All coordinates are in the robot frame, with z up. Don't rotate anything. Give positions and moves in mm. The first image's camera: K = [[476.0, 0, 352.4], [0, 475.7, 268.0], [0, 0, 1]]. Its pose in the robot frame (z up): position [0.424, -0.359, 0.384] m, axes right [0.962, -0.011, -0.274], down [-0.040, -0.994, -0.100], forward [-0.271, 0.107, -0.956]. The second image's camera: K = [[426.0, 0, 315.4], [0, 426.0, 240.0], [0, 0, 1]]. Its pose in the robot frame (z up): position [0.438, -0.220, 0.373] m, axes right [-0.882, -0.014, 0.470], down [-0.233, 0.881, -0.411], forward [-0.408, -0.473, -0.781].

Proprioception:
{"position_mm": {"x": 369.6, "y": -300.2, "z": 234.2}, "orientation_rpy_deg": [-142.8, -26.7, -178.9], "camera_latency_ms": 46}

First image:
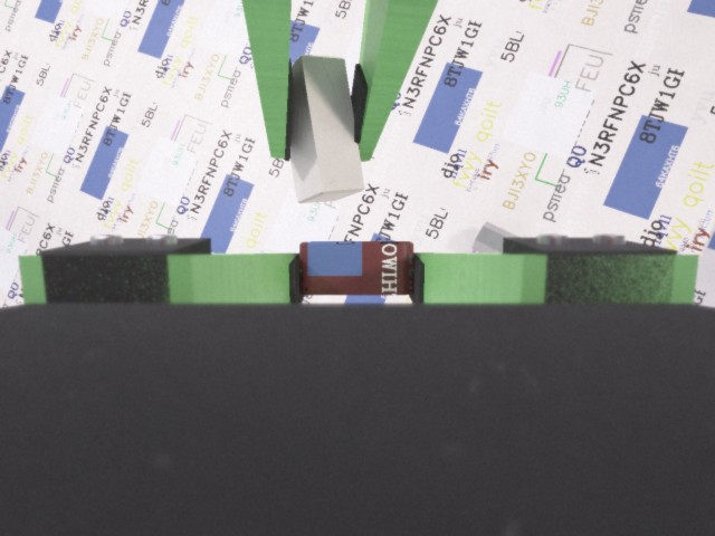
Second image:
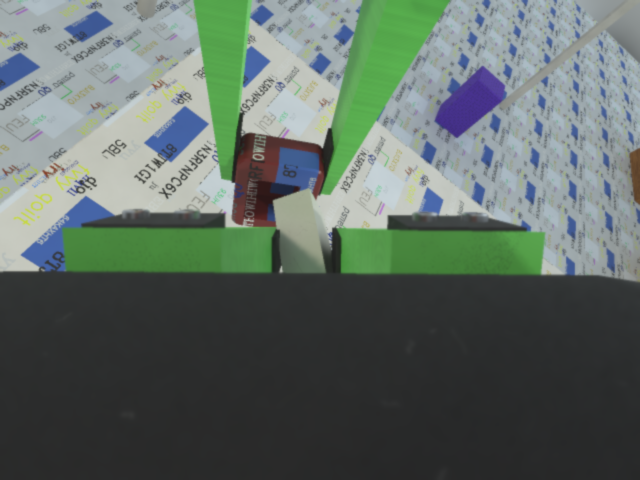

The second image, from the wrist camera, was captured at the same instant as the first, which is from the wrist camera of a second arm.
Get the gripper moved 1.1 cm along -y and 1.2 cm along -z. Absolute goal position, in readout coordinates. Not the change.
{"x": 369.6, "y": -311.2, "z": 222.2}
